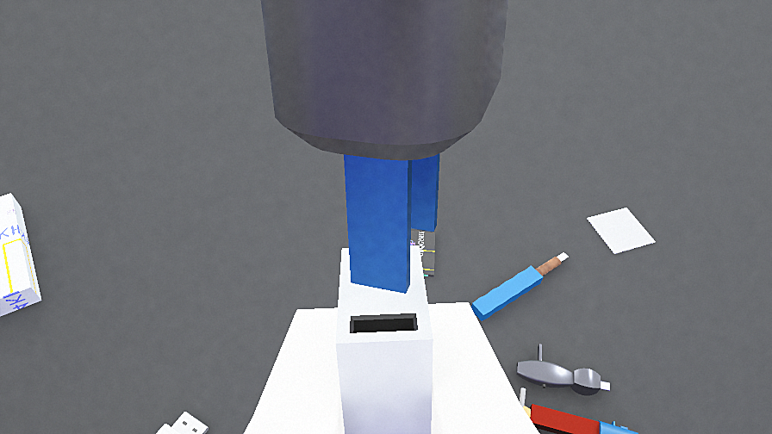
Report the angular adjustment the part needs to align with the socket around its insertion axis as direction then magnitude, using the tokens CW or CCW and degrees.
CCW 20
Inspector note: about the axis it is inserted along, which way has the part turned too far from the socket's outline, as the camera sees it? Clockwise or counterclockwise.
clockwise
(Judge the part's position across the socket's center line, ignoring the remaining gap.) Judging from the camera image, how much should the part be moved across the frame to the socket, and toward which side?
1.9 mm toward the left
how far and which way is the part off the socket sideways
1.9 mm right
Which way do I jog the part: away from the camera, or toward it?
away
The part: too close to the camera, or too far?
Too close
